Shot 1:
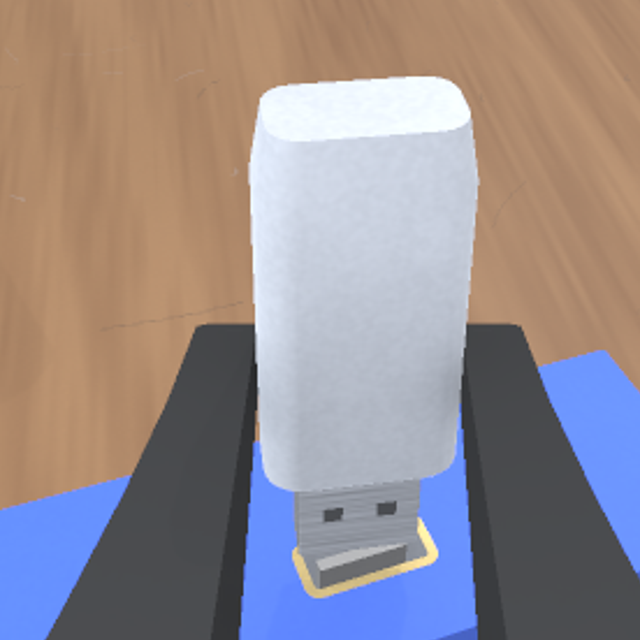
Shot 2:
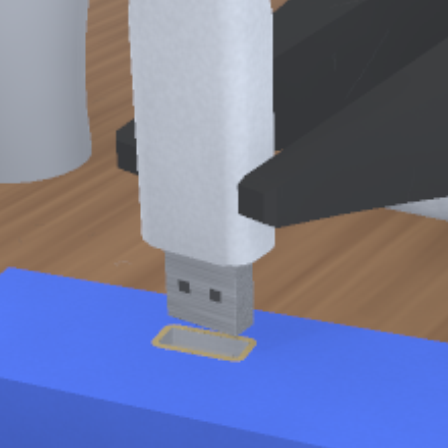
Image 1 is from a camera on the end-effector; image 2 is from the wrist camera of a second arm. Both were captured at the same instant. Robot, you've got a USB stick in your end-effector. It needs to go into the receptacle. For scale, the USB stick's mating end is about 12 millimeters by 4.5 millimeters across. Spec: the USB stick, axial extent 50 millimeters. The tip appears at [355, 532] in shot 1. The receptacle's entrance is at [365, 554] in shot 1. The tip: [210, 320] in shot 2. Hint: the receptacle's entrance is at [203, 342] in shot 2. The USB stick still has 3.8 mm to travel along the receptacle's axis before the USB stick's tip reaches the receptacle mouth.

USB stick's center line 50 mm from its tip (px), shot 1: [364, 107]
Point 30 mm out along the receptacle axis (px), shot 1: [371, 333]
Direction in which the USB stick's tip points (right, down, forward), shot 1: [-0.02, 0.84, 0.54]
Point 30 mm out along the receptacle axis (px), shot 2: [195, 146]
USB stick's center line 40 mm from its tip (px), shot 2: [200, 44]
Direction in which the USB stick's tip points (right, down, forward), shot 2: [0.07, 0.87, 0.50]
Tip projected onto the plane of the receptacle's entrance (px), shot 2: [211, 343]
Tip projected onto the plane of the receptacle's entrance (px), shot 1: [354, 557]

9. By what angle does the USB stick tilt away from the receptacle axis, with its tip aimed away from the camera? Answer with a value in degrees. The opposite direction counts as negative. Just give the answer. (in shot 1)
0

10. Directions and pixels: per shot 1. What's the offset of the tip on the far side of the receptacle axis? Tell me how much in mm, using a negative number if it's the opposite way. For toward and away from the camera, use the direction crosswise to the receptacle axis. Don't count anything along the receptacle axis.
0

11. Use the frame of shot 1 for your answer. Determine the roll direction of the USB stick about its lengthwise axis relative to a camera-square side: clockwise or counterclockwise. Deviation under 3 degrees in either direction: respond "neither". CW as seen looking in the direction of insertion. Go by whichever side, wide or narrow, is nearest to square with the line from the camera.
Counterclockwise

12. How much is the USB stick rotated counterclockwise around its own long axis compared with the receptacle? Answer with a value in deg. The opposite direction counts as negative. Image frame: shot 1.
-12

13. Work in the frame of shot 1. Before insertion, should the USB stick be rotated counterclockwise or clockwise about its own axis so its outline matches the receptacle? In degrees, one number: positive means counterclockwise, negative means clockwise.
12

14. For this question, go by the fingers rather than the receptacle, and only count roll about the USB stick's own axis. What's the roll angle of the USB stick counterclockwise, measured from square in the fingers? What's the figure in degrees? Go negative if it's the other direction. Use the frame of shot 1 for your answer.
9
